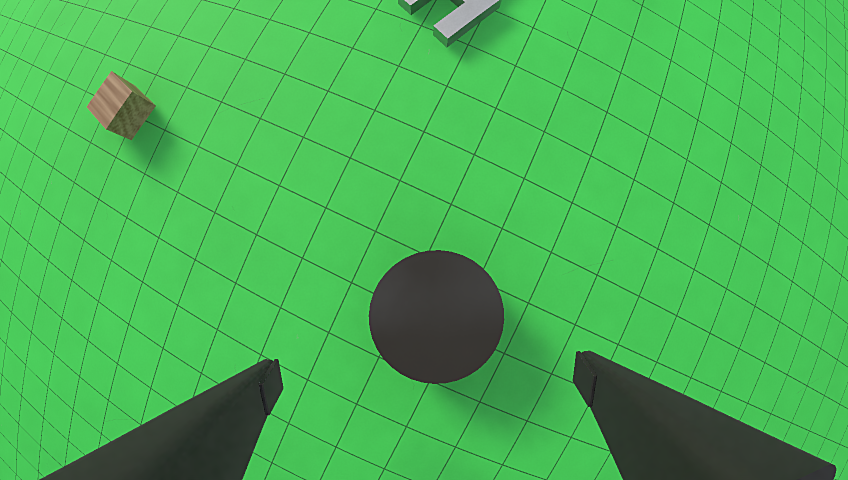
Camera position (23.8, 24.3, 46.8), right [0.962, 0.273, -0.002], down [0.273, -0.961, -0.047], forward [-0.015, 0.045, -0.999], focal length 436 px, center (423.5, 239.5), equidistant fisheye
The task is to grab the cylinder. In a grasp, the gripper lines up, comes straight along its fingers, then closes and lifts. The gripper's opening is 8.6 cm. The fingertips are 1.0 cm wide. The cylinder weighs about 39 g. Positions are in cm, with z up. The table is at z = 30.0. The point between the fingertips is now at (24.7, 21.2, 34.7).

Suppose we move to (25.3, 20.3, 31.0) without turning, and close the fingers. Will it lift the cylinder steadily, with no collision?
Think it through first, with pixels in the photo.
Open fingertips: (322, 375) and (549, 368)
Their height above the table: 1.0 cm
Way in: clear.
The fingers overlap it by 1.1 cm from their tips.
They meet a corner or a slope.
That's too steep for friction to hold.
Answer: No
